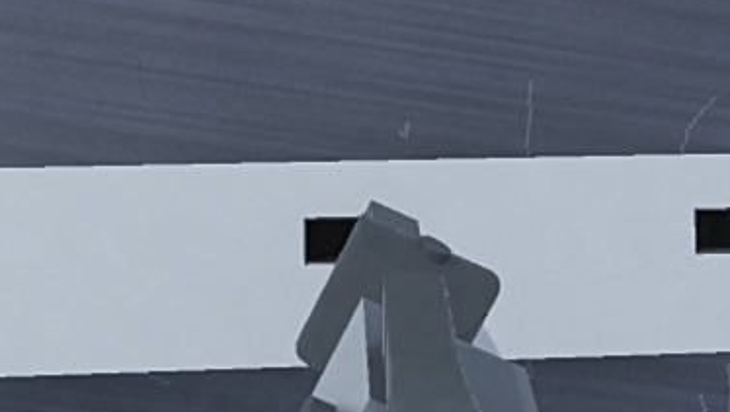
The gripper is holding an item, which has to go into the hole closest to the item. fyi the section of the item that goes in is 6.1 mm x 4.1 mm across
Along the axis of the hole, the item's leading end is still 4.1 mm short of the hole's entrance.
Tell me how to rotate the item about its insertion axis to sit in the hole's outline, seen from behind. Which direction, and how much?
Counterclockwise, 26 degrees
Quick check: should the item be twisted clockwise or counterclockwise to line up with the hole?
counterclockwise
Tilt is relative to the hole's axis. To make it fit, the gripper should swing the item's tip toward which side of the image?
Left
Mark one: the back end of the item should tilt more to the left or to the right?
right
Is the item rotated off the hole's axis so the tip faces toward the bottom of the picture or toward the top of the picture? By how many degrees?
up, 21 degrees
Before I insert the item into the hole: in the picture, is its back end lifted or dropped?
Dropped
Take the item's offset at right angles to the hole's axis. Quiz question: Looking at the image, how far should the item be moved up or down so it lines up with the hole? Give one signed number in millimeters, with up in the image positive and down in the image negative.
-2.0 mm
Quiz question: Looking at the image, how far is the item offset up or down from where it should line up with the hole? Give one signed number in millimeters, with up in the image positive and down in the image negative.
+2.0 mm
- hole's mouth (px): (335, 240)
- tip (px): (387, 223)
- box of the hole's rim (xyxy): [306, 219, 365, 262]
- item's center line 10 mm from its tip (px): (390, 256)
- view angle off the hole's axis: 7 degrees
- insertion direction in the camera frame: [-0.12, 0.07, 0.99]
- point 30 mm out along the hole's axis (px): (368, 246)
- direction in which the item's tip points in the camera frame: [-0.01, -0.29, 0.96]
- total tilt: 22 degrees
